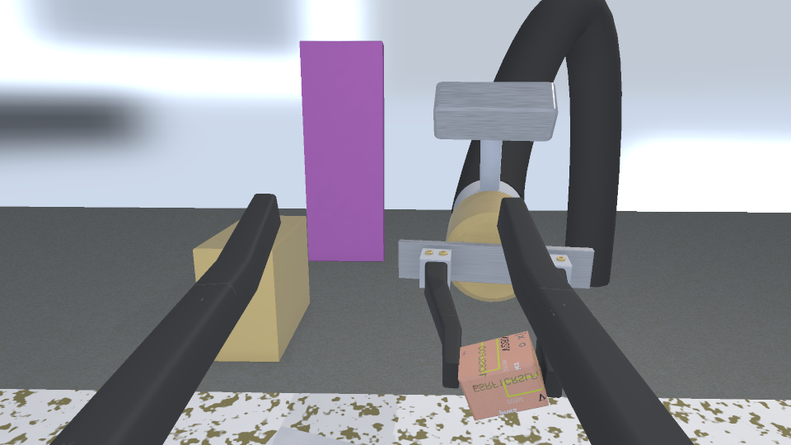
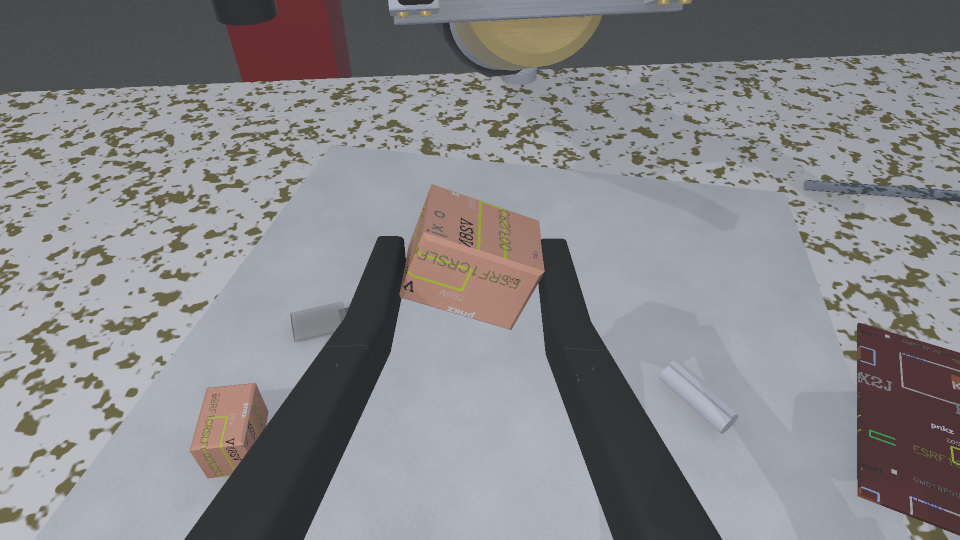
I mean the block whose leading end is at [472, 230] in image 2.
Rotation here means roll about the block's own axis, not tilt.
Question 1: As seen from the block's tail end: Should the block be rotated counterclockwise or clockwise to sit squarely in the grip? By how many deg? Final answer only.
Counterclockwise, 21 deg
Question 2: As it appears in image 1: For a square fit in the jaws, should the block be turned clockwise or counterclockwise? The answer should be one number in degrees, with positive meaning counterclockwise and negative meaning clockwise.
-21
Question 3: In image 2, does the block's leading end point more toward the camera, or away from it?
Away
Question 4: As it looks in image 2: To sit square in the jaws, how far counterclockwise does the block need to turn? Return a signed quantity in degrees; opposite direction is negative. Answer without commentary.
21
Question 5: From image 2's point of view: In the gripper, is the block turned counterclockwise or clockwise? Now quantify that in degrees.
Clockwise, 21 deg
